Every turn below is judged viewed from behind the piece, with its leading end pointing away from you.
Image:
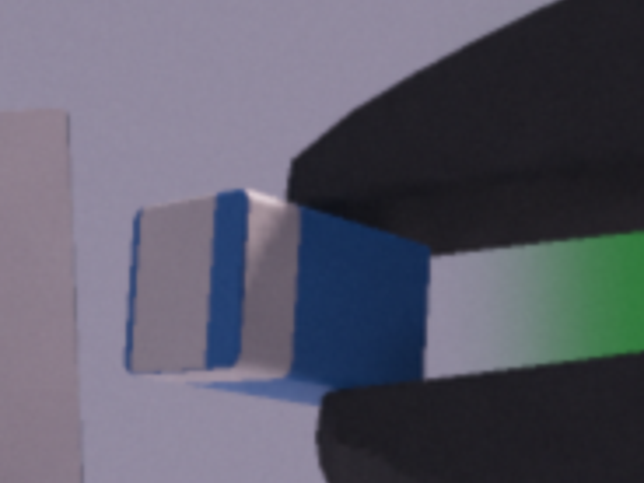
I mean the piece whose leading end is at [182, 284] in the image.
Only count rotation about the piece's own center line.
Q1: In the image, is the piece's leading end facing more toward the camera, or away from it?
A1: toward
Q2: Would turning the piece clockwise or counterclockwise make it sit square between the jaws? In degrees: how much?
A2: clockwise, 17°
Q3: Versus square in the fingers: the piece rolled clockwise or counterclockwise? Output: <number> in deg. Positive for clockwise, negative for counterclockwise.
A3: -17
